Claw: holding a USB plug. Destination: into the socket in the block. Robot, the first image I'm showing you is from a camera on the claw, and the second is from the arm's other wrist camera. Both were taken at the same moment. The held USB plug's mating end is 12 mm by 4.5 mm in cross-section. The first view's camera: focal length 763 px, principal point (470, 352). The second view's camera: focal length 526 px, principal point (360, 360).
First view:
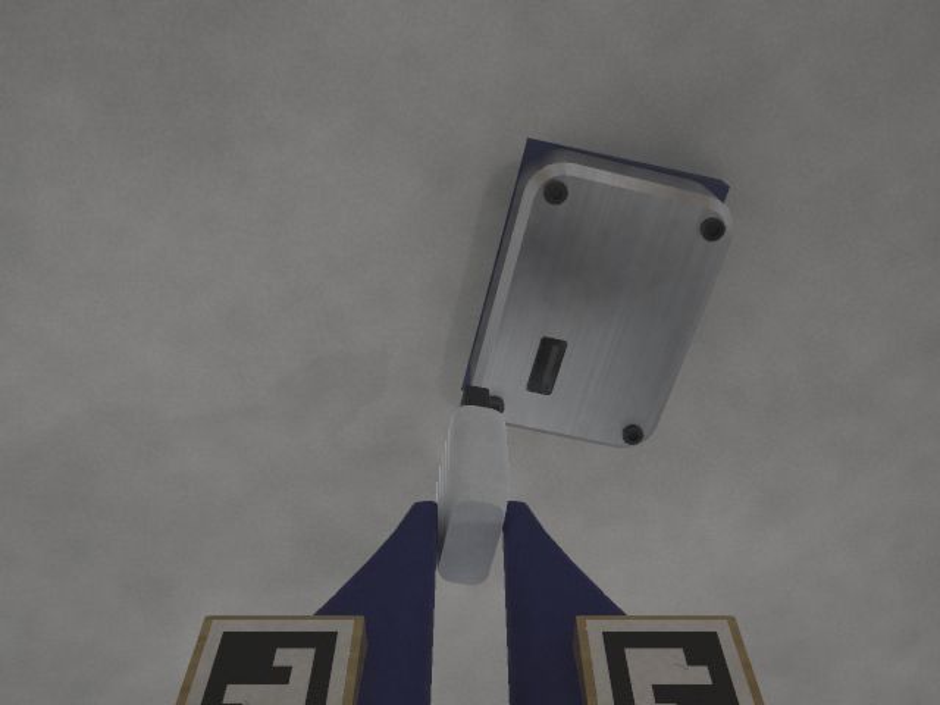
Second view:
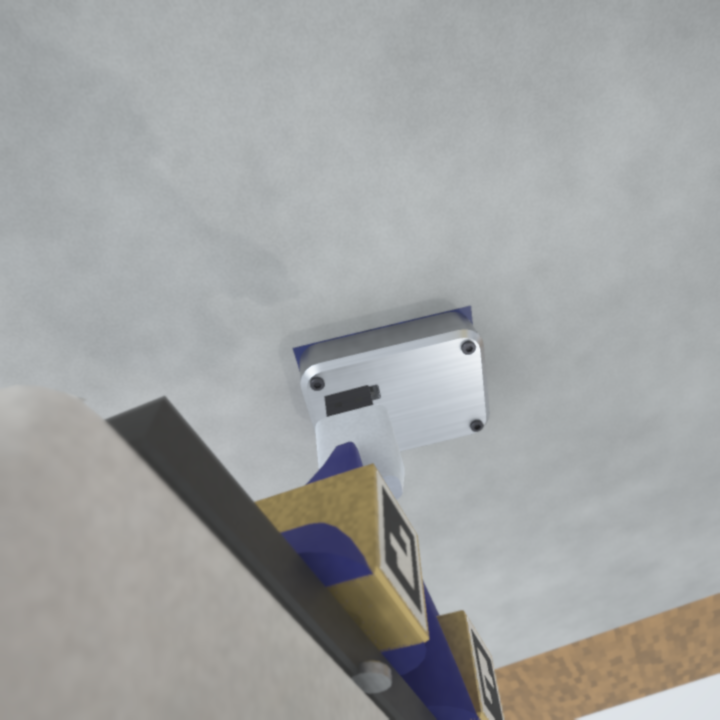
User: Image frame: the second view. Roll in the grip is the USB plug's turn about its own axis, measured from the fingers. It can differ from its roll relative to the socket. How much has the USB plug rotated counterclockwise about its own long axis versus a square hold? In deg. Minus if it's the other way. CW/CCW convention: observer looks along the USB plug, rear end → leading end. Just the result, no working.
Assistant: -11.8
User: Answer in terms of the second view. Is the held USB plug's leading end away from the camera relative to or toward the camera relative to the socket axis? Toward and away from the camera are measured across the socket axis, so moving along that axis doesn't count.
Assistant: toward
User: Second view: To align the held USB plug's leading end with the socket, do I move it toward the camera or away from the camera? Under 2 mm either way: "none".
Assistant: away
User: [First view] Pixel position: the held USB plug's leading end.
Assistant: (470, 414)
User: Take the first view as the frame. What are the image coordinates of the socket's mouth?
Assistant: (546, 366)
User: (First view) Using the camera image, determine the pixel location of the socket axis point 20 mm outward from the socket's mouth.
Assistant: (556, 416)
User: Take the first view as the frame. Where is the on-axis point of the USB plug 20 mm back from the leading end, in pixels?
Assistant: (470, 478)
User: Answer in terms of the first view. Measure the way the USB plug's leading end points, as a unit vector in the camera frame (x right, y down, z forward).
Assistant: [0.00, -0.44, 0.90]
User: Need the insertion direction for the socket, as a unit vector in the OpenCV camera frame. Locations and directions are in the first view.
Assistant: [0.00, -0.44, 0.90]
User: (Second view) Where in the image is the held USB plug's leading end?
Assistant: (348, 396)
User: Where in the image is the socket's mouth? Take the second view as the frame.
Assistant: (359, 396)
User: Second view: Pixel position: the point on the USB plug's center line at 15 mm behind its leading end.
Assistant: (354, 432)
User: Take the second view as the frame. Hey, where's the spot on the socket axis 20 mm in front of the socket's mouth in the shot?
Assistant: (368, 436)
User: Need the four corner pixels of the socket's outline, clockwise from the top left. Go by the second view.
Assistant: (338, 394), (377, 385), (380, 397), (341, 406)
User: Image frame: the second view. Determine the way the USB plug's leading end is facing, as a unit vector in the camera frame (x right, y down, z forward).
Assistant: [-0.12, -0.51, 0.85]
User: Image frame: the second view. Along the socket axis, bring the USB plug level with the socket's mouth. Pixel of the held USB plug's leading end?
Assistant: (340, 356)
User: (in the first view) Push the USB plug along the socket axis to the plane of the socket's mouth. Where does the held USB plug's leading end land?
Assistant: (470, 361)
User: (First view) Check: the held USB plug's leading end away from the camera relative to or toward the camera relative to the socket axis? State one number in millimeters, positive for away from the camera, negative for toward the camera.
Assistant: -2.8
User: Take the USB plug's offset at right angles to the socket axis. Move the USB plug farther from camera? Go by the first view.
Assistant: Yes
